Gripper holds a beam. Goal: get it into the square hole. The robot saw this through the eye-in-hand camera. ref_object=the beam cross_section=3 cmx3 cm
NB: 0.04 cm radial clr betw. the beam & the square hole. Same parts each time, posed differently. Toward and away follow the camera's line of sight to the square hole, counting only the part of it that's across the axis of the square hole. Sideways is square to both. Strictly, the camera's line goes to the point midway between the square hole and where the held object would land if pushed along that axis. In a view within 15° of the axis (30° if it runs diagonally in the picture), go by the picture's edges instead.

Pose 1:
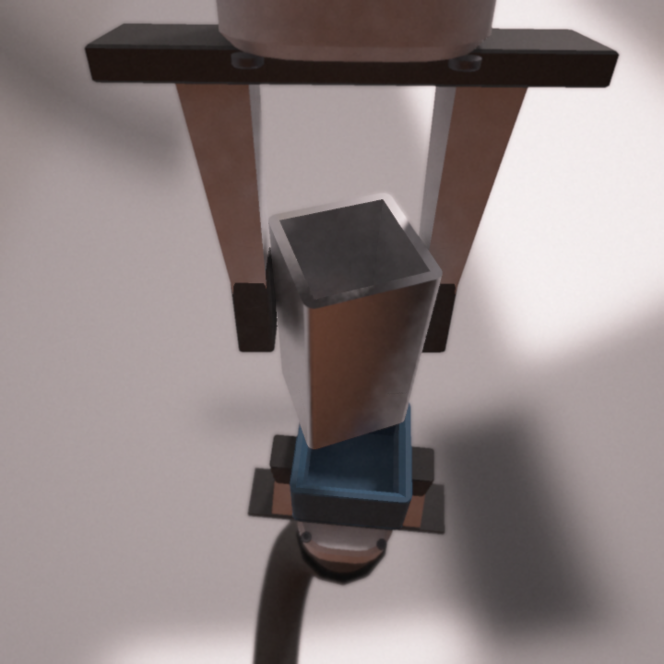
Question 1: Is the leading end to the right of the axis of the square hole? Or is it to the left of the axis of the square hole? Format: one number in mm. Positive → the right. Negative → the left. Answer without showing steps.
-5
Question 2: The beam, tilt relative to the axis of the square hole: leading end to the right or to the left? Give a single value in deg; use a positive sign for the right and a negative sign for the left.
0
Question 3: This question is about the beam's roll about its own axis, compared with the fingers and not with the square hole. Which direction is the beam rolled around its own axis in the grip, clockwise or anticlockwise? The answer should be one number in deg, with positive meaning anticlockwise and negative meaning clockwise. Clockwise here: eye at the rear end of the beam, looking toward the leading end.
19
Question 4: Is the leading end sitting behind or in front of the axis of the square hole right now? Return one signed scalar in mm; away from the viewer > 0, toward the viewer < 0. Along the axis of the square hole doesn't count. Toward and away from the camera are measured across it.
2
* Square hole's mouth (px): [353, 443]
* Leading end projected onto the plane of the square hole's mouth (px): [338, 437]

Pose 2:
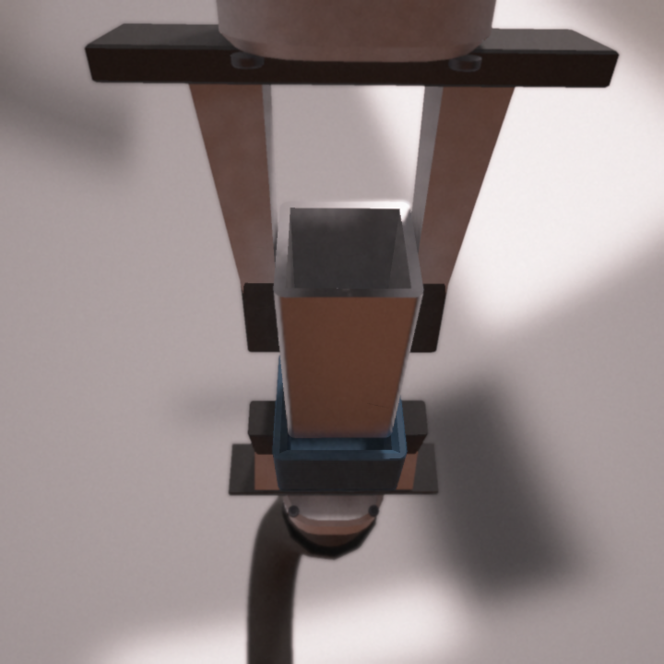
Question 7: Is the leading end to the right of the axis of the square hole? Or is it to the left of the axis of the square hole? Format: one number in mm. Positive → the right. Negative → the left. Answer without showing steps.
0
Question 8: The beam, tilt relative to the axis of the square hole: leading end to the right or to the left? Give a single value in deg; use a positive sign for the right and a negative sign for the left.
0
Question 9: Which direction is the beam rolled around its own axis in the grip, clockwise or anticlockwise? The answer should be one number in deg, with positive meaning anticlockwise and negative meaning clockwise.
0
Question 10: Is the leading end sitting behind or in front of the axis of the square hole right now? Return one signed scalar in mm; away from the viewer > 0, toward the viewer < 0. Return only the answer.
0
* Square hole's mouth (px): [338, 401]
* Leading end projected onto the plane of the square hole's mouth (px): [338, 401]

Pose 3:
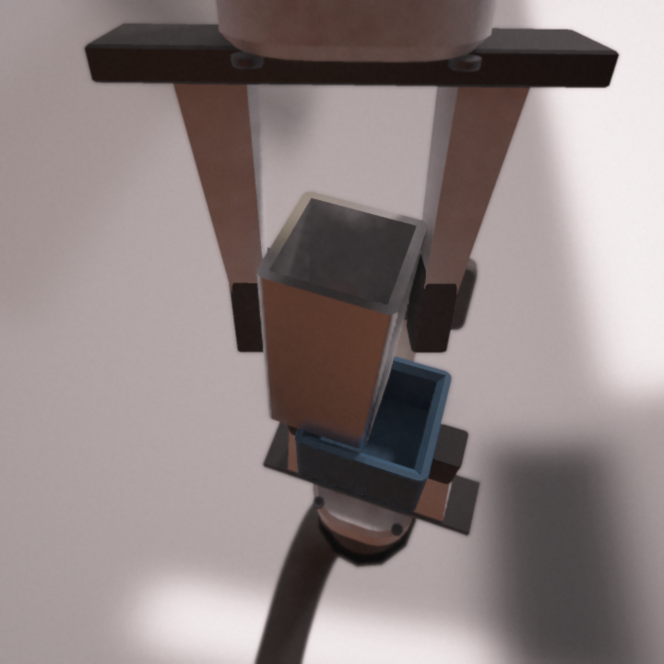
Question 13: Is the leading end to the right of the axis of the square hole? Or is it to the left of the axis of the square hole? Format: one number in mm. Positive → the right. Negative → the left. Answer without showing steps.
-14
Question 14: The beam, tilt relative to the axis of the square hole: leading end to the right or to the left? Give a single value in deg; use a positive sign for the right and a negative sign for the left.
-2
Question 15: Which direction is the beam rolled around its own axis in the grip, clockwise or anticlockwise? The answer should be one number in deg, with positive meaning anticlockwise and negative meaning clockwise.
-19
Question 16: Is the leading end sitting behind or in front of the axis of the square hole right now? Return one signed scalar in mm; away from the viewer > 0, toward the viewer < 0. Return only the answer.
2
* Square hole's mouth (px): [376, 404]
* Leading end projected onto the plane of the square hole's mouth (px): [331, 393]

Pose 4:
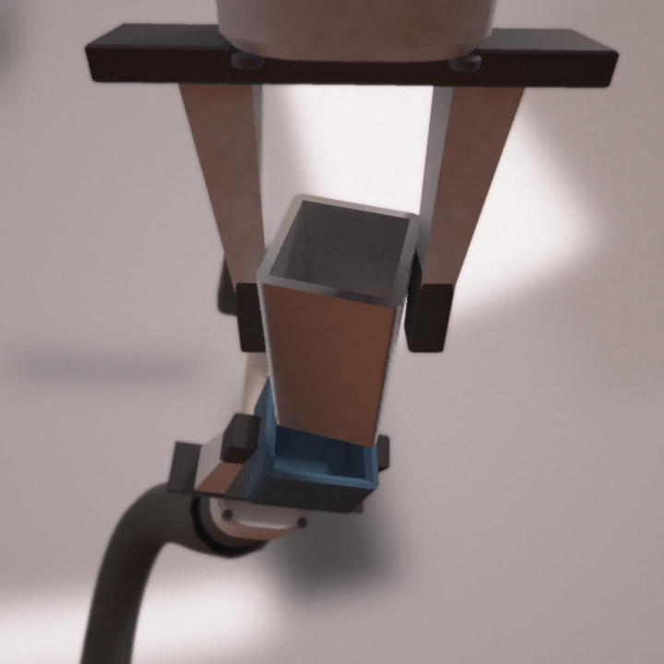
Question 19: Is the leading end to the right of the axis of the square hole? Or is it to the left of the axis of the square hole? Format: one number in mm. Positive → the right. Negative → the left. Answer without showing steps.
-3
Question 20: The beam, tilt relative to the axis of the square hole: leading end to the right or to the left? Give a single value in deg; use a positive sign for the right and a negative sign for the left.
16
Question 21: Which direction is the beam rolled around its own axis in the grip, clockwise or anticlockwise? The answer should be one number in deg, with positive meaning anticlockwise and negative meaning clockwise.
-15
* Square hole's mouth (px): [322, 427]
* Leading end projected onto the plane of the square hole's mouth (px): [313, 426]

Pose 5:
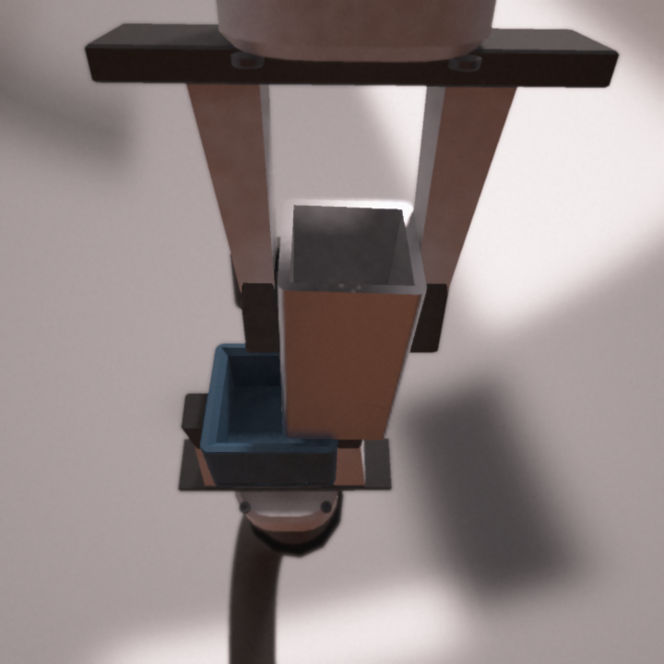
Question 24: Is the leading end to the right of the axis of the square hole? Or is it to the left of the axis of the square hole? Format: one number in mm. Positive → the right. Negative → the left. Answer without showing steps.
19
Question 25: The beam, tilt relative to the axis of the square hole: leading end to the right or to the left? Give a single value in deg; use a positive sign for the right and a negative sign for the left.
-2
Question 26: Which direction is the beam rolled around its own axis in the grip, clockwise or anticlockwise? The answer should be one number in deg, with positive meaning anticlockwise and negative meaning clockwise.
0
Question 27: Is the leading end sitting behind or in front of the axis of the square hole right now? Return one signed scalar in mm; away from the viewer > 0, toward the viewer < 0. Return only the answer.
-2
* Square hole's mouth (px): [272, 393]
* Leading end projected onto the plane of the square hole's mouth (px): [334, 396]

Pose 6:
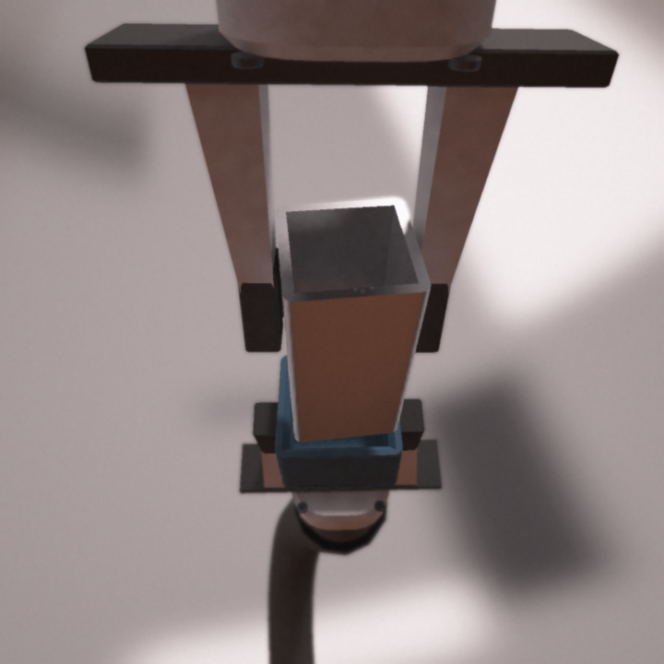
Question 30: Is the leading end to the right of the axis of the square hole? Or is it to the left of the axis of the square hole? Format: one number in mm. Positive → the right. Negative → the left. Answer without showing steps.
1
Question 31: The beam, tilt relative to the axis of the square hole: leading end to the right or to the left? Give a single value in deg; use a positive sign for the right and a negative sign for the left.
-2
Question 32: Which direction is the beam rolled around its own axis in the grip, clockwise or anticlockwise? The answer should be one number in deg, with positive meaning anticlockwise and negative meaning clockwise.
6
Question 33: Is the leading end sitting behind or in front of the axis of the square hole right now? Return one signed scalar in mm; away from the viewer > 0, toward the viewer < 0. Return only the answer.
-4
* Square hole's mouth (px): [337, 401]
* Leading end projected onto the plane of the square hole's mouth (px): [340, 412]

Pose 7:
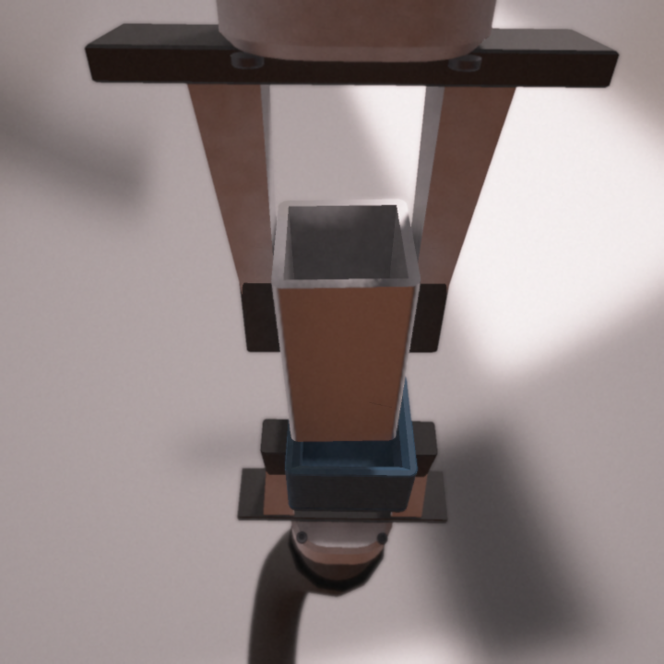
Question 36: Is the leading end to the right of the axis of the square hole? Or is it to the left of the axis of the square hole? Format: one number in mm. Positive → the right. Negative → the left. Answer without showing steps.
-3
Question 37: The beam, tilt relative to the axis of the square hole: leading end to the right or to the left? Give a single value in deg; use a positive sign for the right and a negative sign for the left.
1
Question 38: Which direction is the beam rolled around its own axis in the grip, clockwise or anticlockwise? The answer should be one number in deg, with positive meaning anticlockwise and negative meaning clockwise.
0
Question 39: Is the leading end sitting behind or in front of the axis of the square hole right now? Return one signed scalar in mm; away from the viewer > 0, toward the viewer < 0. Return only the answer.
0
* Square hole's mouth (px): [350, 419]
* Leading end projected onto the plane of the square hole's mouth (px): [341, 418]

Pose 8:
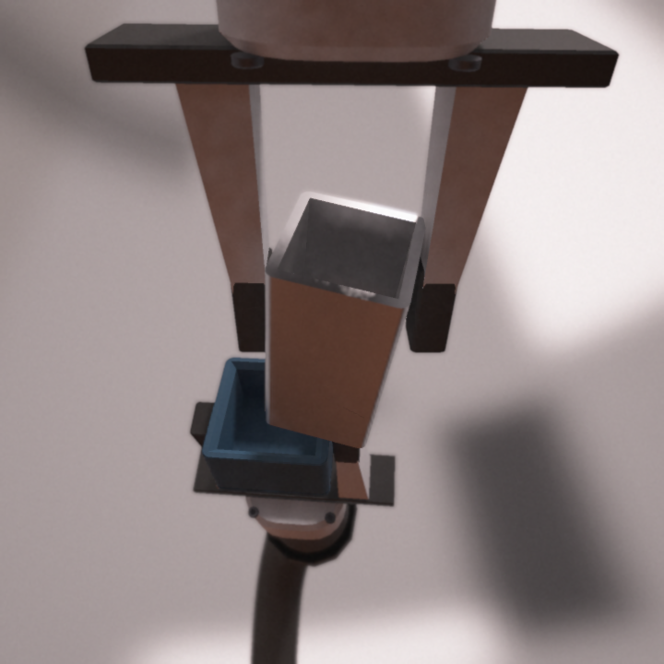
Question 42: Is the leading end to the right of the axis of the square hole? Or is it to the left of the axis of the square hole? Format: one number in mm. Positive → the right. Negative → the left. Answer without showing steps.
17
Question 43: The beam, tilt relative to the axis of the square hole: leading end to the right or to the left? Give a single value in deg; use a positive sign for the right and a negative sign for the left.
-7
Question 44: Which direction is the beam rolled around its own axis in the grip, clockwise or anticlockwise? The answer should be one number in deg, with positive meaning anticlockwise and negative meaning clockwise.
-14
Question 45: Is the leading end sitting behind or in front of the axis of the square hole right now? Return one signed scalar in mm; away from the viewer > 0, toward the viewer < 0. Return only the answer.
-7
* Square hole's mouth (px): [272, 406]
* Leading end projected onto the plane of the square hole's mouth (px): [328, 416]
